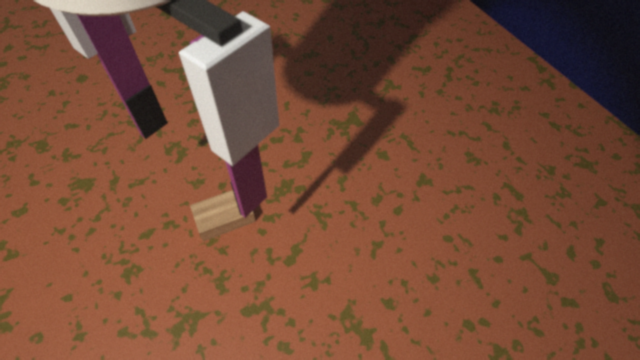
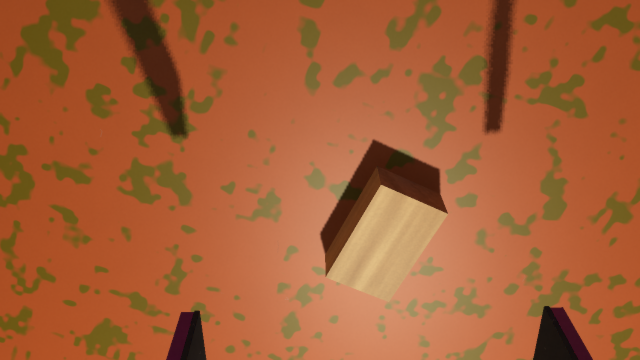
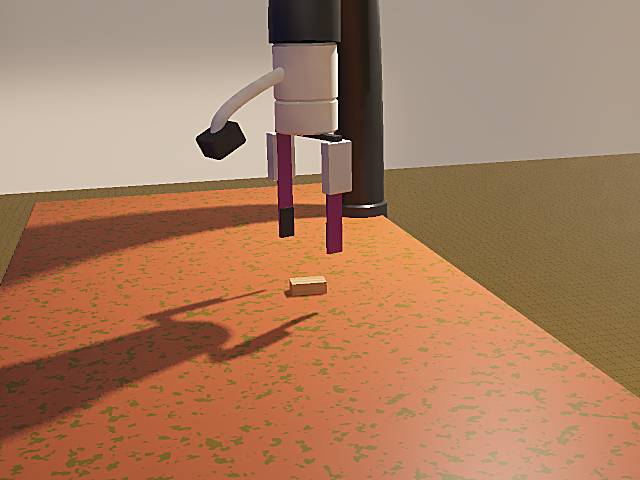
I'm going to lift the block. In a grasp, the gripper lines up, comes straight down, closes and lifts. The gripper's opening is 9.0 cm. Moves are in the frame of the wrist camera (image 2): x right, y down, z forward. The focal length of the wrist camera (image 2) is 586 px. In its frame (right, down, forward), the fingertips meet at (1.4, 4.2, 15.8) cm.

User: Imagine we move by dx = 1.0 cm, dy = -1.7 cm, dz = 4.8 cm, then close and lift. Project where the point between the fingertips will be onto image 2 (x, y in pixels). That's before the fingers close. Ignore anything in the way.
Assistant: (388, 249)

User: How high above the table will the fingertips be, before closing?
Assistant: 0.9 cm

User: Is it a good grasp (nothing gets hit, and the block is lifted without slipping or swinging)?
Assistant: Yes.

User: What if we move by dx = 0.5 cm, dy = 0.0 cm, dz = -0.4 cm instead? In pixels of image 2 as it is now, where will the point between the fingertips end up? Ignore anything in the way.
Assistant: (392, 339)

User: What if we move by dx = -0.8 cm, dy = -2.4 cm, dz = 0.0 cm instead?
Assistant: (340, 248)

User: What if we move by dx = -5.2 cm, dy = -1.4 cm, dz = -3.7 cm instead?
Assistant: (133, 316)

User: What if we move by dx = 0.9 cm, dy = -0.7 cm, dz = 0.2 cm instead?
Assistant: (401, 309)

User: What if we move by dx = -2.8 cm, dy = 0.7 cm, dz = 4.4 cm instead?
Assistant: (279, 320)

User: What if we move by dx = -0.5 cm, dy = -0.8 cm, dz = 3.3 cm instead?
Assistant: (346, 284)
